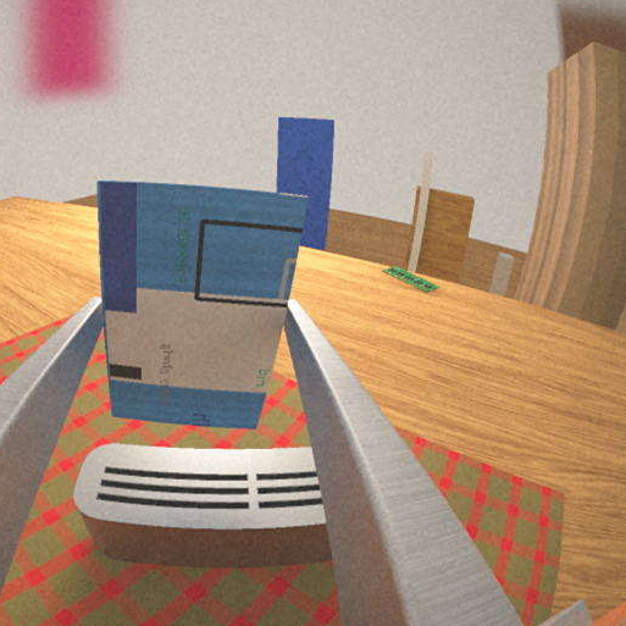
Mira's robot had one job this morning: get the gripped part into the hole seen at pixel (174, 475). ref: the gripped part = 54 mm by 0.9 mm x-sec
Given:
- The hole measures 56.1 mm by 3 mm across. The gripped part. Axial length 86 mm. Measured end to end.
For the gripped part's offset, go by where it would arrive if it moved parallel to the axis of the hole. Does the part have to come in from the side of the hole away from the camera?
Yes
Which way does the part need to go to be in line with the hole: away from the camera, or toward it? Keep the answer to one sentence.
It needs to go toward the camera.
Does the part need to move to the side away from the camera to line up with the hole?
No
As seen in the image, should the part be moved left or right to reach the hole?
Left
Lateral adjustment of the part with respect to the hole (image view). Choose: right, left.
Left
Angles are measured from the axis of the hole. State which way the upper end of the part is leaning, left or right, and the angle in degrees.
Right, 4 degrees
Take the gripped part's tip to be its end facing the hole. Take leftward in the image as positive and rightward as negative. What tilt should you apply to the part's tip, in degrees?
-4°
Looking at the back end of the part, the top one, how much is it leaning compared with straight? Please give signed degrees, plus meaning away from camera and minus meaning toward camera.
-3°
